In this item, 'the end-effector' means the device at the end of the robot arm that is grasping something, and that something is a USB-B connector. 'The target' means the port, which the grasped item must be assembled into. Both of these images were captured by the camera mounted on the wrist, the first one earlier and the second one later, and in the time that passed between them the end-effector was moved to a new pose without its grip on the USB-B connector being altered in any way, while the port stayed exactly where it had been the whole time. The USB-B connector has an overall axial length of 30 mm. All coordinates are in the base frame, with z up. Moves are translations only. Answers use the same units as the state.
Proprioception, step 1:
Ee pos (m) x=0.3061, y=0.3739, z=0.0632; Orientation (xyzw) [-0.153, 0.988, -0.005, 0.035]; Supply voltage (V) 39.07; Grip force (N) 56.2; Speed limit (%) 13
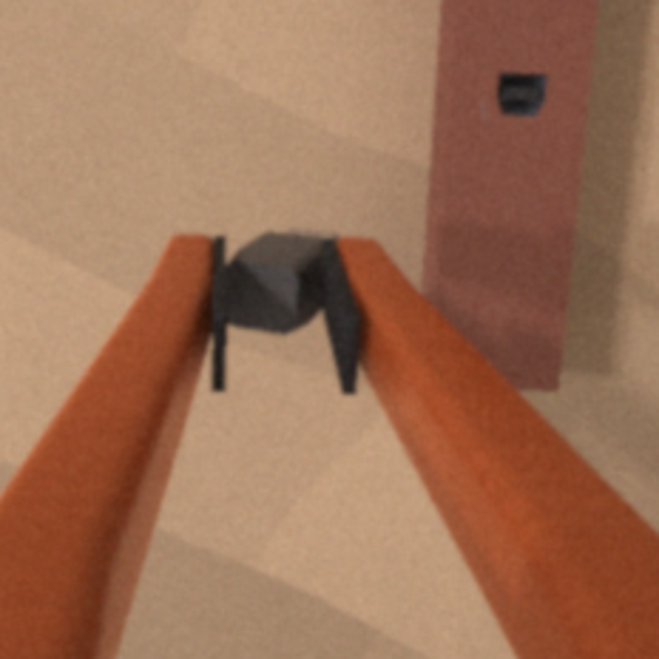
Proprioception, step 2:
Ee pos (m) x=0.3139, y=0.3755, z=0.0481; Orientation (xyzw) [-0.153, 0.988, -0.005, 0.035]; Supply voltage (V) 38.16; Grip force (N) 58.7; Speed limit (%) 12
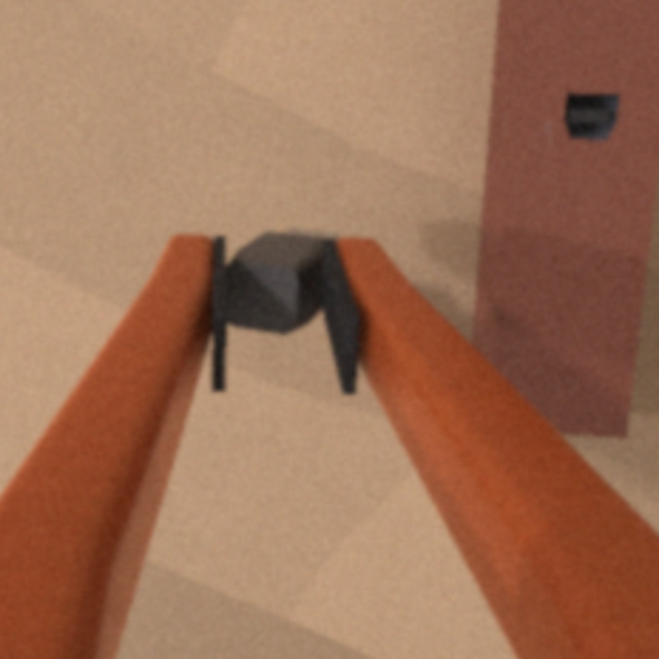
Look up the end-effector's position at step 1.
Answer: x=0.3061, y=0.3739, z=0.0632

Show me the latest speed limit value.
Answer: 12%
